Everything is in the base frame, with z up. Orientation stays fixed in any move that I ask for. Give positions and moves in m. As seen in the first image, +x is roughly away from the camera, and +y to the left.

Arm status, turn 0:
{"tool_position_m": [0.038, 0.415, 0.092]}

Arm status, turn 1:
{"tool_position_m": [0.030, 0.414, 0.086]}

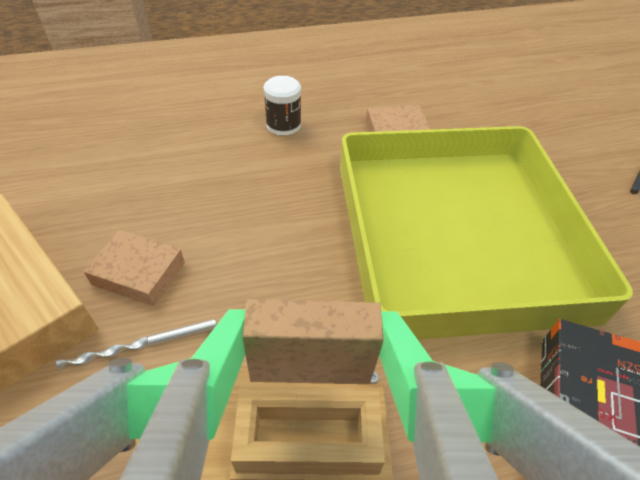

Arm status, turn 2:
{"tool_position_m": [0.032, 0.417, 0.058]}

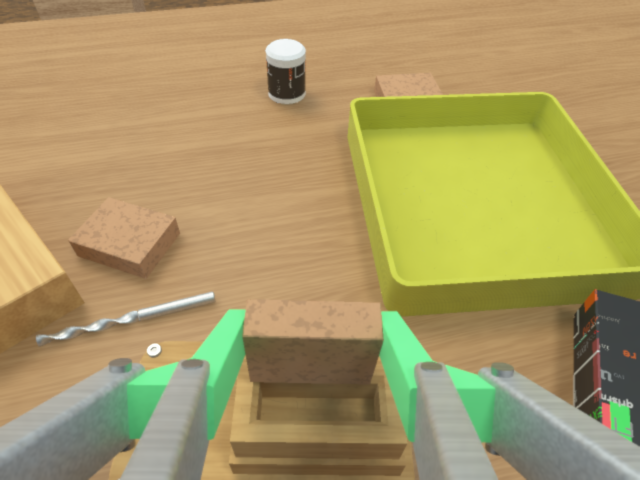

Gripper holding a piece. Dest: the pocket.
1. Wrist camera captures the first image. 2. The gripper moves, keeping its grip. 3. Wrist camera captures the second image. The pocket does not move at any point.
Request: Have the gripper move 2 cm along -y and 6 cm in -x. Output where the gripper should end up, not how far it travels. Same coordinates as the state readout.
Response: [-0.028, 0.397, 0.058]
